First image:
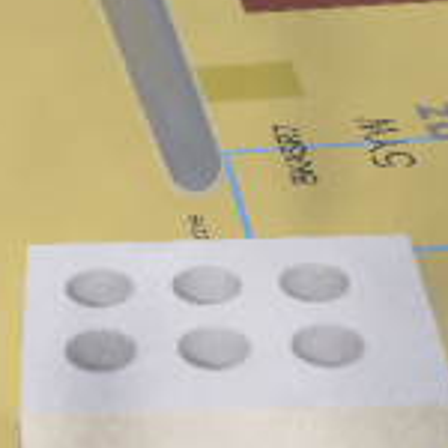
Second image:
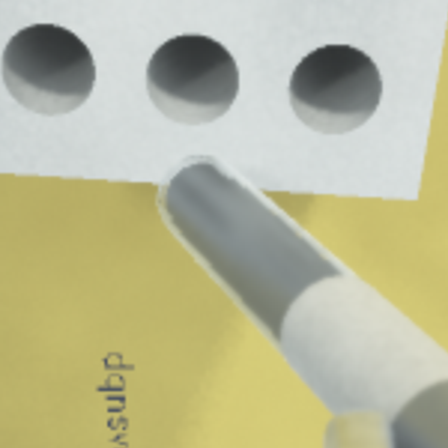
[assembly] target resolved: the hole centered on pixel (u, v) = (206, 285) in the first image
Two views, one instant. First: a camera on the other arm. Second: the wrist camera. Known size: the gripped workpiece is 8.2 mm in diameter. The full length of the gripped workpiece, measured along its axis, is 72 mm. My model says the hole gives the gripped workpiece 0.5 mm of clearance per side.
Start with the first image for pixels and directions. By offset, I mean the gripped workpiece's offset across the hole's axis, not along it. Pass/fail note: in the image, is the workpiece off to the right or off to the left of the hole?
Off to the left
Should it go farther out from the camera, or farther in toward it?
Farther in toward the camera, 6.1 mm.
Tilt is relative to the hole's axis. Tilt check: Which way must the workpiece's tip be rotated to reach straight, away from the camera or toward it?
The tip must be rotated 11° toward the camera.
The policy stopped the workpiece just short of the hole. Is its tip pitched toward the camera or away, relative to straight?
Its tip is pitched away from the camera.
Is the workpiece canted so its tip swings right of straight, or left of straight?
Right
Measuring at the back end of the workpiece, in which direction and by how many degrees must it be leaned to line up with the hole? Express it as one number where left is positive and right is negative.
-17°
